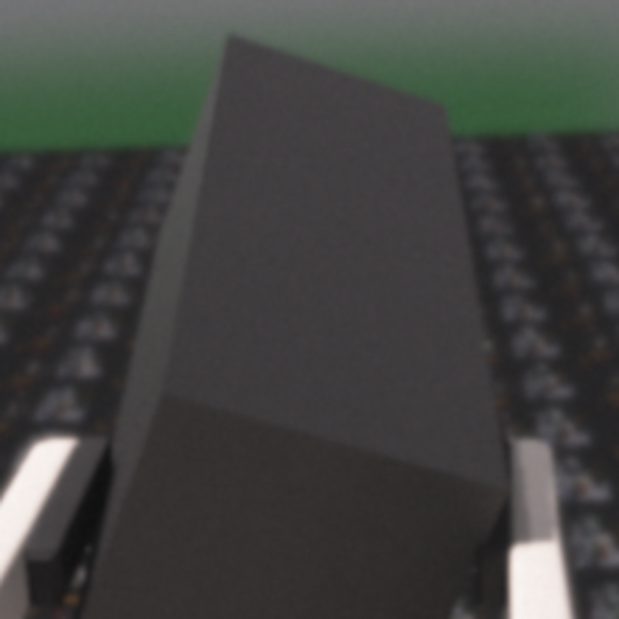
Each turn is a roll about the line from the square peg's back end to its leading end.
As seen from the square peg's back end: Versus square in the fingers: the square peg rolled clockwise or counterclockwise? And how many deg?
clockwise, 21°
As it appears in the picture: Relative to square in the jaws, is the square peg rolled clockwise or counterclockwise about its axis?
clockwise
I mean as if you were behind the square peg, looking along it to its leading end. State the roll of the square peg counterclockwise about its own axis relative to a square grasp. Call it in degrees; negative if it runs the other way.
-21
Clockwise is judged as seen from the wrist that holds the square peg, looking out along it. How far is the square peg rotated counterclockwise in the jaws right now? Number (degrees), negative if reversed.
-21
